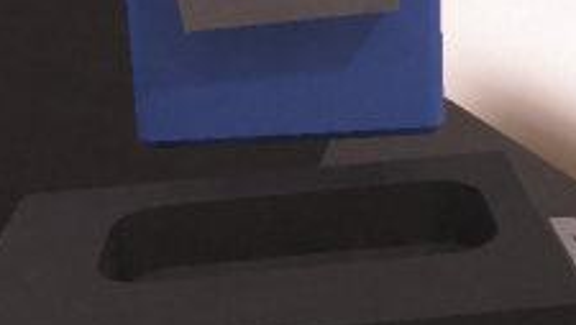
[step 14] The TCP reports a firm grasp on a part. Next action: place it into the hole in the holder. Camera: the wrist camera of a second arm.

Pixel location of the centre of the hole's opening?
[296, 227]

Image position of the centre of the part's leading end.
[291, 127]

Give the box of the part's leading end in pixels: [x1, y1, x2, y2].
[149, 108, 434, 149]

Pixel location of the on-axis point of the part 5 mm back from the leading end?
[288, 67]

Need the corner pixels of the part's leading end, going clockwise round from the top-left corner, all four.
[159, 122], [423, 108], [434, 134], [149, 149]

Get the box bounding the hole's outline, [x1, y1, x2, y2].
[88, 175, 508, 288]

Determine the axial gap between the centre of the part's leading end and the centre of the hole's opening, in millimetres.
5.1

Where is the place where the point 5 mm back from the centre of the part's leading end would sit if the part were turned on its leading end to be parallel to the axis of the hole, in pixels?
[286, 68]

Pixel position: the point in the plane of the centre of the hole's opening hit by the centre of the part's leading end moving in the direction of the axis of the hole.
[297, 187]

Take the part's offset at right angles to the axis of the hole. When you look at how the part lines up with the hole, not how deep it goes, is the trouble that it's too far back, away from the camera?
Yes

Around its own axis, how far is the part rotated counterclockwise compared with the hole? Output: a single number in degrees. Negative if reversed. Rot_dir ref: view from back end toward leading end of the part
0

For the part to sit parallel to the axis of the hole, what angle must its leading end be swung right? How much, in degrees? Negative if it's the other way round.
2

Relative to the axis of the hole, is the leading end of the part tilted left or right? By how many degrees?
2 degrees left

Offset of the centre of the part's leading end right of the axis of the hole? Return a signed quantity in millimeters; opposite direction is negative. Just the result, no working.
0.4

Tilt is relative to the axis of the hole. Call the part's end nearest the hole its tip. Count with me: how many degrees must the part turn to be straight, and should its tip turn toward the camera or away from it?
2 degrees, away from the camera.
